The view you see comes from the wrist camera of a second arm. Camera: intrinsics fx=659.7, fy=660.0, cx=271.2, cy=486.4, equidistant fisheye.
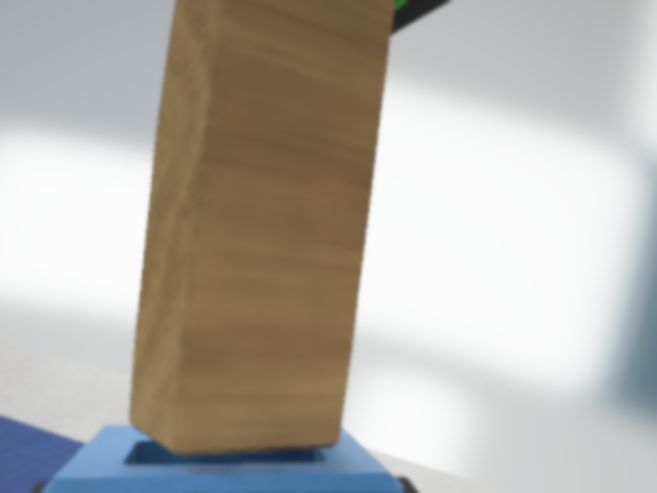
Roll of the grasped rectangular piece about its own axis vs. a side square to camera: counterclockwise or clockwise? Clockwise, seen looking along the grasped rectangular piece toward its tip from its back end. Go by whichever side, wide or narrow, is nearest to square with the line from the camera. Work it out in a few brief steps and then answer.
Across its tip, its midline runs from (153, 440) to (304, 434)
Square to the camera, that would run from (147, 428) to (320, 446)
So it's rolled about 32° counterclockwise
Final answer: Counterclockwise

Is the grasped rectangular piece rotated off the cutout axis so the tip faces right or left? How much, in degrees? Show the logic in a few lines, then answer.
Tip at (233, 437)
50 mm back along its center line: (267, 139)
If it were straight, that would be at (233, 141)
The difference has a component of 33.1 px right
At about 6.16 px/mm, that's 33.1 / 6.16 = 5.4 mm
Its back end leans asin(5.4 / 50) = 6° that way, so its tip points left
Final answer: Left, 6°

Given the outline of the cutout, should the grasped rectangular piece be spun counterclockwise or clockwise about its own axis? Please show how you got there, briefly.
Across its tip, its midline runs from (153, 440) to (304, 434)
Matched to the cutout, that would run from (146, 429) to (319, 445)
So it's rolled about 29° counterclockwise
Final answer: Clockwise

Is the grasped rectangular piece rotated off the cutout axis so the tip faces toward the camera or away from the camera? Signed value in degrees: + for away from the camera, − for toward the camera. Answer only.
3

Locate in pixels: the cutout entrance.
(224, 450)

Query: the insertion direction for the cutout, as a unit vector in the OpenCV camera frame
[0.00, 0.97, 0.26]

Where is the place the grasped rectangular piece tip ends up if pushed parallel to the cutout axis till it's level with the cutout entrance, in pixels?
(233, 448)

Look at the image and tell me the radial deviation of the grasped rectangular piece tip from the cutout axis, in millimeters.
2.0 mm

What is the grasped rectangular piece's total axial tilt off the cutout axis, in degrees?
7°
